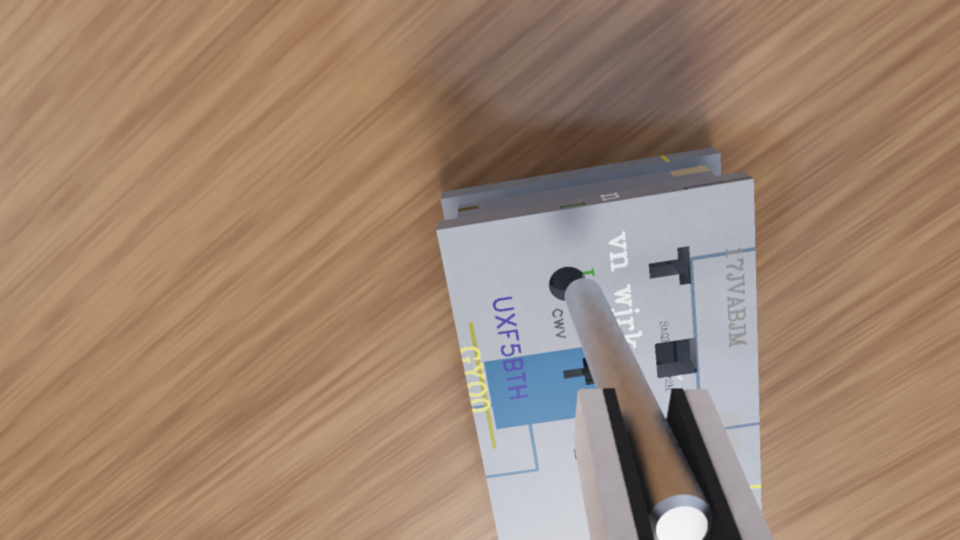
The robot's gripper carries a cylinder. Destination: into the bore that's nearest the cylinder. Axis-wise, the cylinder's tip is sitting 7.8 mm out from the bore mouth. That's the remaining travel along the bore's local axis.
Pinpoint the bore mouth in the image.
(567, 283)

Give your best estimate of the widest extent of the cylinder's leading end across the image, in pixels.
28 px

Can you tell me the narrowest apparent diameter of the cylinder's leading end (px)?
26 px

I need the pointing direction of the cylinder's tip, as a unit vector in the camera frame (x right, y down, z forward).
[-0.02, -0.36, 0.93]

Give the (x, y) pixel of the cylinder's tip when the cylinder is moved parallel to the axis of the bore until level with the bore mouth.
(577, 277)

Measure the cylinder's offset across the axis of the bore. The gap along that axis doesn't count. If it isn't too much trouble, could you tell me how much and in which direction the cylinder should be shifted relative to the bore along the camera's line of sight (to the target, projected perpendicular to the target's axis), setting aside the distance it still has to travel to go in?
0.6 mm away from the camera

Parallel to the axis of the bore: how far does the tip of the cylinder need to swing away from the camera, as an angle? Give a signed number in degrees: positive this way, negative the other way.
-1.7

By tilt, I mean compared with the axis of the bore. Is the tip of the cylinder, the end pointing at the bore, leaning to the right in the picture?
No

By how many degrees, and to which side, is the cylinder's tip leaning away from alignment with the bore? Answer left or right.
1.9 degrees, left
